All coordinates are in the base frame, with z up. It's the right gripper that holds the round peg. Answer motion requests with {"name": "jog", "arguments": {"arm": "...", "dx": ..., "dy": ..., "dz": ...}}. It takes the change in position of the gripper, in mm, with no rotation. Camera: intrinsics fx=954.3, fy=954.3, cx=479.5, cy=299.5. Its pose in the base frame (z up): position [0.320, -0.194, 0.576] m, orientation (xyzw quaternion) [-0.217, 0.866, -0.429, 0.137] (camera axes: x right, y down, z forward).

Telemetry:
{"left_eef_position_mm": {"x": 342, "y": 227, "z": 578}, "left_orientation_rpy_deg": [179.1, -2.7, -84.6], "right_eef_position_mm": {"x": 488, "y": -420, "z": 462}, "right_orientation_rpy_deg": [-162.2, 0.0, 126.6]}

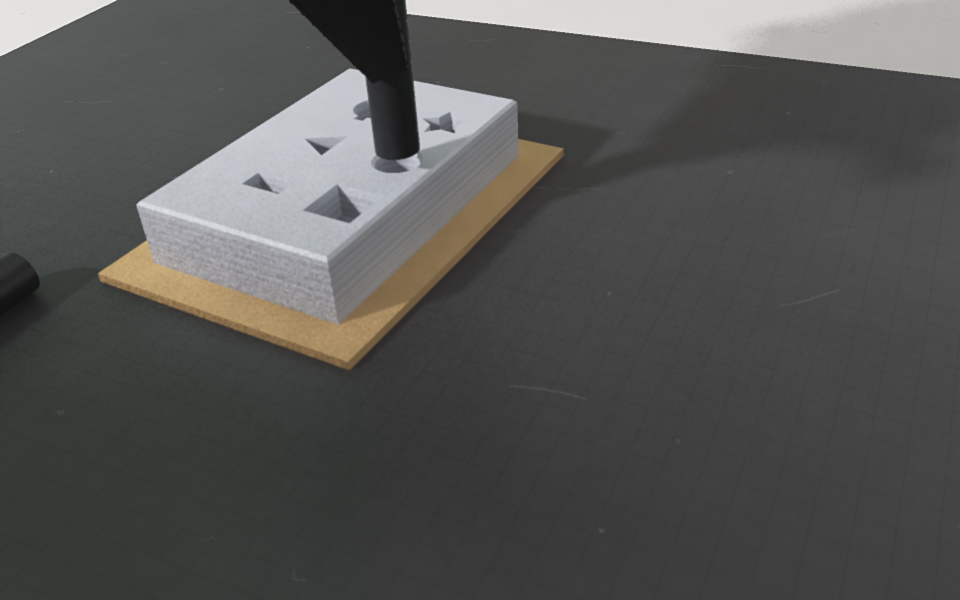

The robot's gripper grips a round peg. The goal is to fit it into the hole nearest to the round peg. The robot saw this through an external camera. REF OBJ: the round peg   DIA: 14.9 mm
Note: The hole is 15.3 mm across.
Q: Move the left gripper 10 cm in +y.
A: {"name": "jog", "arguments": {"arm": "left", "dx": 0, "dy": 100, "dz": 0}}
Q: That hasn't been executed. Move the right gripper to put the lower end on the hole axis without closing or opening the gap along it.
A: {"name": "jog", "arguments": {"arm": "right", "dx": 4, "dy": -4, "dz": 0}}
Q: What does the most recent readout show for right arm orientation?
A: [-162.2, 0.0, 126.6]
